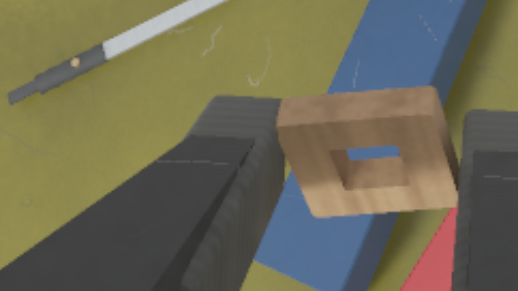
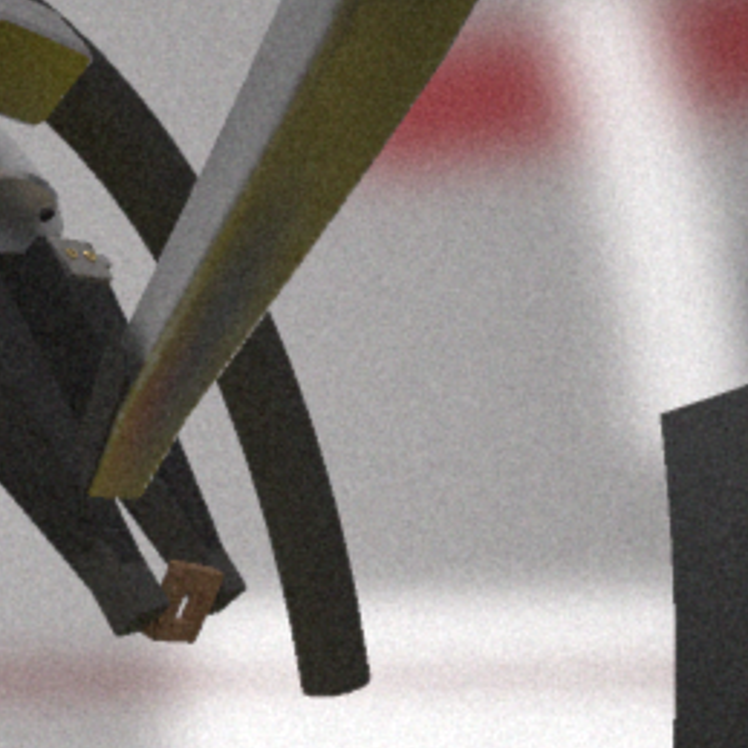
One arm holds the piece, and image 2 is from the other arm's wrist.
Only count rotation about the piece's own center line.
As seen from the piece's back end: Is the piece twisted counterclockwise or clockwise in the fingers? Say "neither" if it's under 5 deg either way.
Counterclockwise
